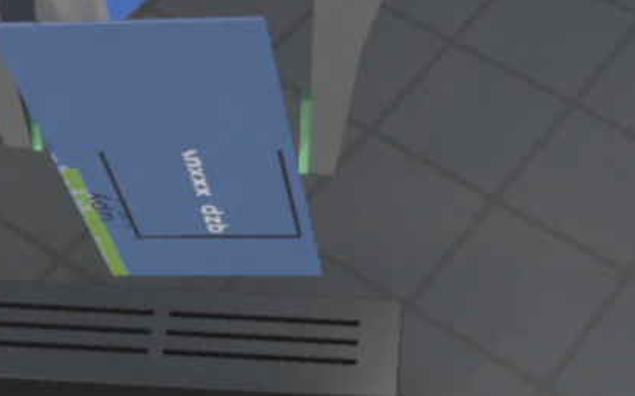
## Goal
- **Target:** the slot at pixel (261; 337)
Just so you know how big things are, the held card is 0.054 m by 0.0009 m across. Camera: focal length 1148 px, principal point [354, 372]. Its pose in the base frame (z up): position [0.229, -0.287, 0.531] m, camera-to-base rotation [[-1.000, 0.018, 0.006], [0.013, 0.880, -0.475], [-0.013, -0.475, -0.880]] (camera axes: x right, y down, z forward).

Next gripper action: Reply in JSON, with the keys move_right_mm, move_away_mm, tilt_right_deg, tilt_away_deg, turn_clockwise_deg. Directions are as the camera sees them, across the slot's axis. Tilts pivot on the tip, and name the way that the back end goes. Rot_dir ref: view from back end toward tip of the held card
{"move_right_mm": 8.6, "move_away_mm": 3.0, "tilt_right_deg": 5, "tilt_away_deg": -1, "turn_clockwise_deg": 0}

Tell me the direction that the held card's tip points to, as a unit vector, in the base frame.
[-0.09, 0.01, -1.00]

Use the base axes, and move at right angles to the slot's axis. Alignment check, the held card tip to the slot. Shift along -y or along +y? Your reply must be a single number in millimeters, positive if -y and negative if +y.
4.6

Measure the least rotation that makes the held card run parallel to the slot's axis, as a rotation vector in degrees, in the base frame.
[-1, -5, 0]

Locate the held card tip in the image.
[216, 274]

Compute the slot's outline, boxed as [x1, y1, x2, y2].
[166, 329, 357, 345]

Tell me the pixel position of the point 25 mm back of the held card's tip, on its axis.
[195, 215]

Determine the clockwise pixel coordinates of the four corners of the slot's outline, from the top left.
[167, 329], [357, 339], [356, 345], [166, 335]

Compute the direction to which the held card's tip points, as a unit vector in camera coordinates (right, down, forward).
[0.10, 0.48, 0.87]

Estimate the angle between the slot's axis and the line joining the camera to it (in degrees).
31

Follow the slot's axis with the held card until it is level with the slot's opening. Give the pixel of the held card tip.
[233, 352]

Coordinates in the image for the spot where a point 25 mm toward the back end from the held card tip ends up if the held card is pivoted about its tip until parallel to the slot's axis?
[204, 215]
